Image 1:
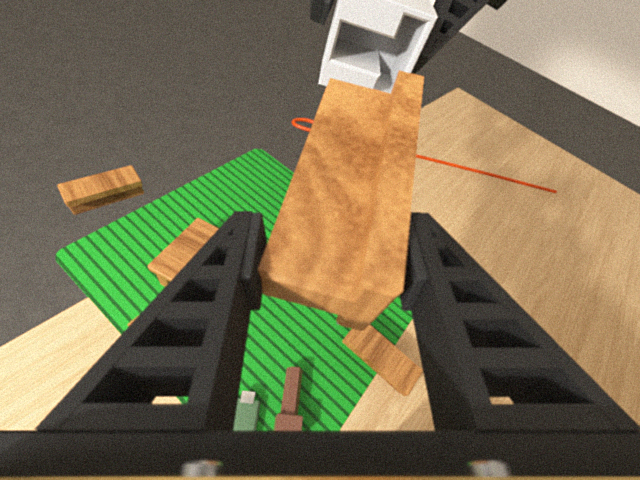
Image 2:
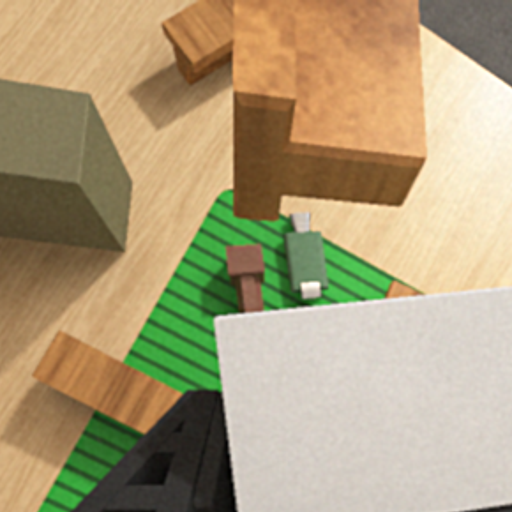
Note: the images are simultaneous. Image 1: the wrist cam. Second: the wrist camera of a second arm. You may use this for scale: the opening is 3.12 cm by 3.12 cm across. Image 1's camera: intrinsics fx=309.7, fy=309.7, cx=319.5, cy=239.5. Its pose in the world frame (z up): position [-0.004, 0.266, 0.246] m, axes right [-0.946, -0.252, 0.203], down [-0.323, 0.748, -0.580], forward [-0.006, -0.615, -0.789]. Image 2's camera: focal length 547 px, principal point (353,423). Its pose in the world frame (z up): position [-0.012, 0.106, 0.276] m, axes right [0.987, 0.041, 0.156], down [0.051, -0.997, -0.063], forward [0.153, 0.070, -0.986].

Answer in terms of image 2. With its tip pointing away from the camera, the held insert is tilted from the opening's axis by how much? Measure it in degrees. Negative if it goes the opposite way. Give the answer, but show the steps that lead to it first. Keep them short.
Tip at (326,179)
30 mm back along its center line: (323,26)
If it were straight, that would be at (303,6)
The difference has a component of 20.6 px further from the camera
At about 4.52 px/mm, that's 20.6 / 4.52 = 4.6 mm
Its tail end leans asin(4.6 / 30) = 9° that way, so its tip points nearer to the camera
Answer: -9
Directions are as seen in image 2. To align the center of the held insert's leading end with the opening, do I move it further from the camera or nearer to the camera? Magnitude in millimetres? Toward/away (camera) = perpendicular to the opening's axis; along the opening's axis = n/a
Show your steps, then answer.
Image 2: tip at (326,179), opening at (352,332)
Image 1: tip at (367,103), opening at (372,53)
Let g be the gap along the axis, d the offset away from image 2's camera, and s the offset to the right in image 2
s ≈ -0.9 mm
In image 2 it looks 25.5 mm out along the axis: 0.98 g - 0.2 d = 25.5
In image 1 it looks 15.6 mm out along the axis: 0.36 g + 0.78 d - 0.51 s = 15.6
Solving: g = 27.4 mm, d = 6.8 mm
Answer: 6.8 mm nearer
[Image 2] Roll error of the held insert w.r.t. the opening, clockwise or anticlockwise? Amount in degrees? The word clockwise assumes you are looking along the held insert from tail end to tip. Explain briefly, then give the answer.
Across its tip, its midline runs from (240,170) to (408,188)
Matched to the opening, that would run from (240,176) to (410,183)
So it's rolled about 6° anticlockwise
Answer: 6° anticlockwise
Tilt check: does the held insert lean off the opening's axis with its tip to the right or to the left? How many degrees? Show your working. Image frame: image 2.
Tip at (326,179)
30 mm back along its center line: (323,26)
If it were straight, that would be at (303,6)
The difference has a component of 17.3 px to the right
At about 5.8 px/mm, that's 17.3 / 5.8 = 3.0 mm
Its tail end leans asin(3.0 / 30) = 6° that way, so its tip points to the left
Answer: 6° left
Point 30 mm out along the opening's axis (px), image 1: (374,89)
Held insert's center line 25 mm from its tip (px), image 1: (356,149)
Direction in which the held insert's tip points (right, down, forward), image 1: [0.23, -0.83, 0.51]
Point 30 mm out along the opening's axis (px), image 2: (327,141)
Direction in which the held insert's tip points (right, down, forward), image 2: [0.03, 0.98, -0.18]
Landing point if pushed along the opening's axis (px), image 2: (348,341)
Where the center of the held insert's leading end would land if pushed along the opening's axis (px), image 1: (366,70)
